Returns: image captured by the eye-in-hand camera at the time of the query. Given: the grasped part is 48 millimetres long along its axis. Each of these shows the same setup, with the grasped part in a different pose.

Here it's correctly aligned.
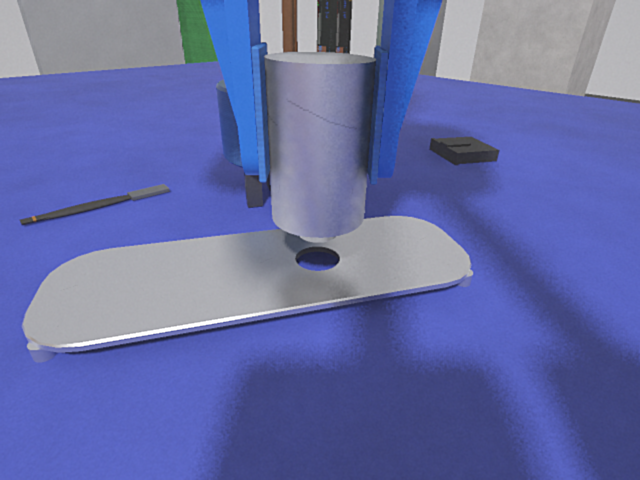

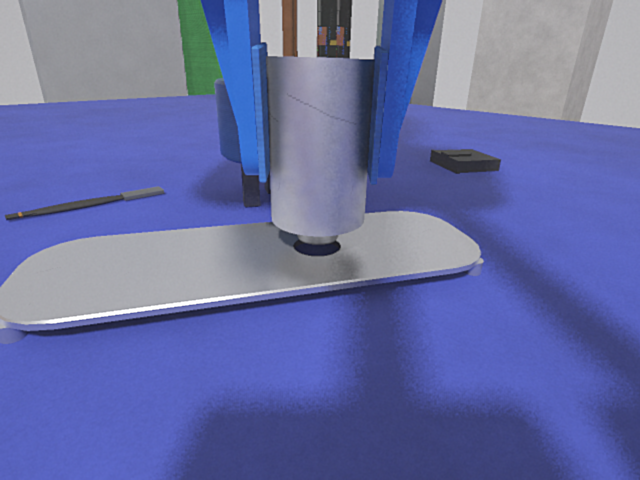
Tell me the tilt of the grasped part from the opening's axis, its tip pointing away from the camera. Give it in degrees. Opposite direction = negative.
0
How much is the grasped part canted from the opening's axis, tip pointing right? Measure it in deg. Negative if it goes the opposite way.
0
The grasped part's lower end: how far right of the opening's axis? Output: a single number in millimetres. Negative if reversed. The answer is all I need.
0.2
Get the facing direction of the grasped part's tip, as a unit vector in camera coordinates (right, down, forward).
[-0.03, 0.91, 0.41]

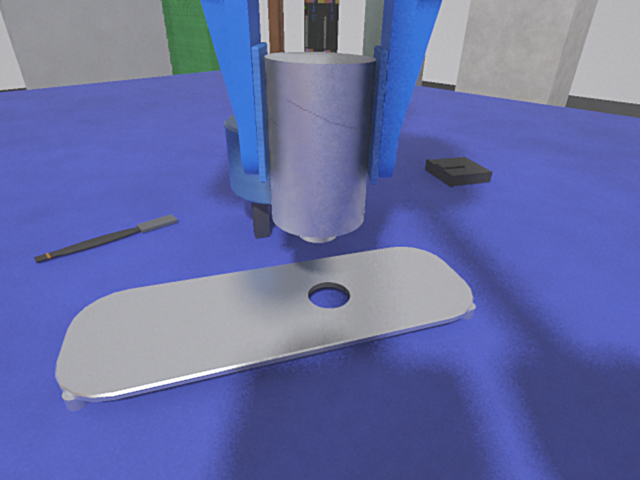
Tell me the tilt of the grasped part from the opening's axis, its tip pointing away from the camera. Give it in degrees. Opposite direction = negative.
0
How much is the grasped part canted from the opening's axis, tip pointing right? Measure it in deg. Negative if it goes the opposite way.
0
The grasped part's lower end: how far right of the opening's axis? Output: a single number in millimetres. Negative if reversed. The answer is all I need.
-3.9
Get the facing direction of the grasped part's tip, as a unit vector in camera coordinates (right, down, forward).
[-0.03, 0.87, 0.50]

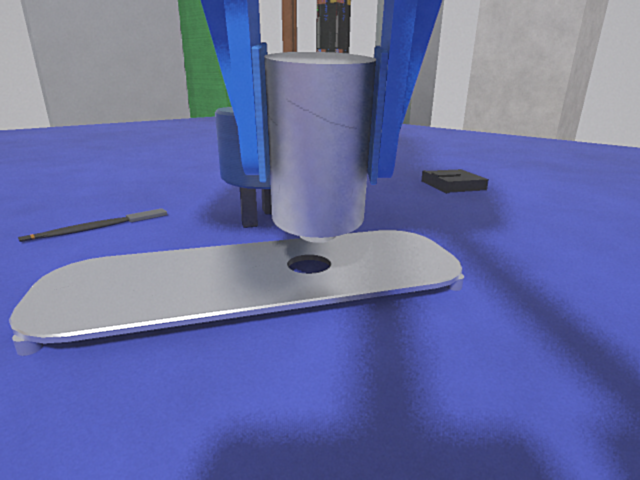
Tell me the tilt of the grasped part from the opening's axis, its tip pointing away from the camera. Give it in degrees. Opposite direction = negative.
8
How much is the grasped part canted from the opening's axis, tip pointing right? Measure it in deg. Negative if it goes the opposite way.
0
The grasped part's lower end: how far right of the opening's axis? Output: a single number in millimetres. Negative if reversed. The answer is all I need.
2.7
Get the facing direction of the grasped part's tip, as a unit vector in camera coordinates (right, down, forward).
[-0.03, 0.87, 0.50]

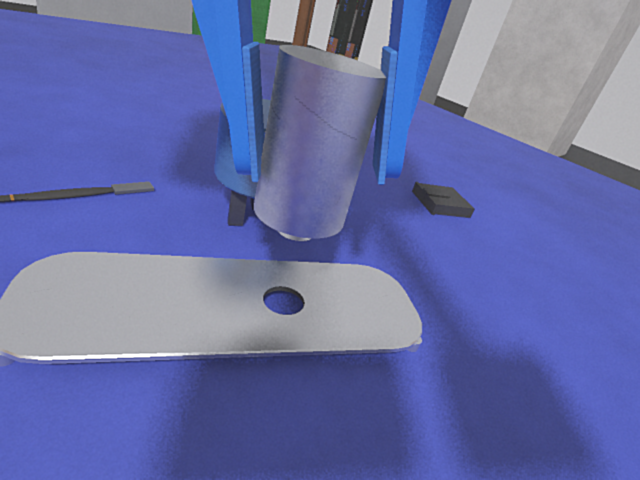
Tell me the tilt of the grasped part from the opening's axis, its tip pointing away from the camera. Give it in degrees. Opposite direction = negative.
0
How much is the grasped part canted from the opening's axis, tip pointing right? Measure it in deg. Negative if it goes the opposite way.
0
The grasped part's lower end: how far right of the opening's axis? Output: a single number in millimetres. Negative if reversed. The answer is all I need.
-1.4
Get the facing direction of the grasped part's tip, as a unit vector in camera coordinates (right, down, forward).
[-0.24, 0.83, 0.51]
